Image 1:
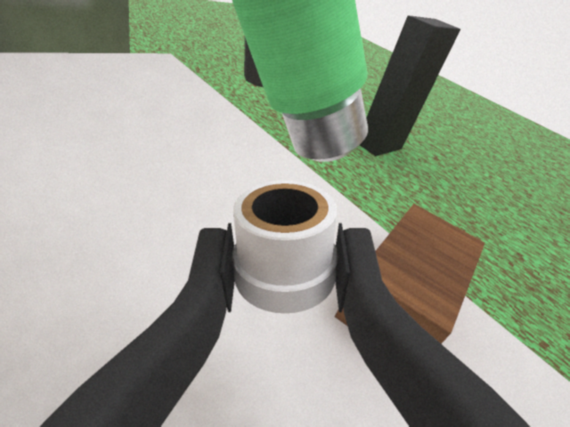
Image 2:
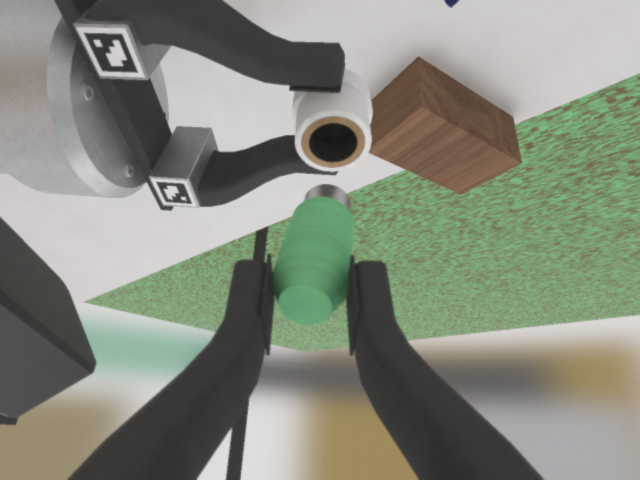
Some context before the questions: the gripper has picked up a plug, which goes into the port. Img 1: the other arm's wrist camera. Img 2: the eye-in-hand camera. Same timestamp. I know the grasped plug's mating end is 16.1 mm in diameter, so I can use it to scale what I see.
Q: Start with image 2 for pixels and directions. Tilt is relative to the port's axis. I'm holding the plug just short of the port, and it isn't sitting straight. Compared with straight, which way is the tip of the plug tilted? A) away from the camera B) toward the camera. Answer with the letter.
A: A
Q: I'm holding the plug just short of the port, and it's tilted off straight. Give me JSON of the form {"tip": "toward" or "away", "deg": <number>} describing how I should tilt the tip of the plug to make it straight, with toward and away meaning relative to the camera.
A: {"tip": "toward", "deg": 18}
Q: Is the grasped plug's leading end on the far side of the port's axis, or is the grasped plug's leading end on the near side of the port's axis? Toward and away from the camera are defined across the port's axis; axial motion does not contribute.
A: Far side
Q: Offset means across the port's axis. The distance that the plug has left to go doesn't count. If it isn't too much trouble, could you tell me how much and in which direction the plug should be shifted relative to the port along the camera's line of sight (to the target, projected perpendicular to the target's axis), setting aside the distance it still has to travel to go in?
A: 10.4 mm toward the camera
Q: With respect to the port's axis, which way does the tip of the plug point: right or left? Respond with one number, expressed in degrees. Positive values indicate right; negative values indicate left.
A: +7
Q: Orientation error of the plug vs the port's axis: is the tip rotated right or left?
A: Right
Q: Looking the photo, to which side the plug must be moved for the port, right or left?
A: Right
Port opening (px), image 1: (284, 205)
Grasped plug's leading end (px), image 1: (332, 145)
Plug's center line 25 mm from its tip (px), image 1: (301, 28)
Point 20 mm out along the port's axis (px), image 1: (284, 130)
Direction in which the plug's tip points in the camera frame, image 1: [0.30, 0.71, 0.64]
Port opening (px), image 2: (333, 143)
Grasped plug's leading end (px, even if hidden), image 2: (327, 202)
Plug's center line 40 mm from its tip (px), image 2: (310, 279)
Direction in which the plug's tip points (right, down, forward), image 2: [0.12, -0.56, 0.82]
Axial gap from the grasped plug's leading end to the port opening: 17.5 mm
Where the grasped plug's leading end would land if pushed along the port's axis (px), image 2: (327, 166)
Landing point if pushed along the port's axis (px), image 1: (327, 211)
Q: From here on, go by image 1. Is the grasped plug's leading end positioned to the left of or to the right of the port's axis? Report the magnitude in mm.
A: Right, 10.5 mm
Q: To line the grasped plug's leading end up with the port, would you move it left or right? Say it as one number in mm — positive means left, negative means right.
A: +10.5
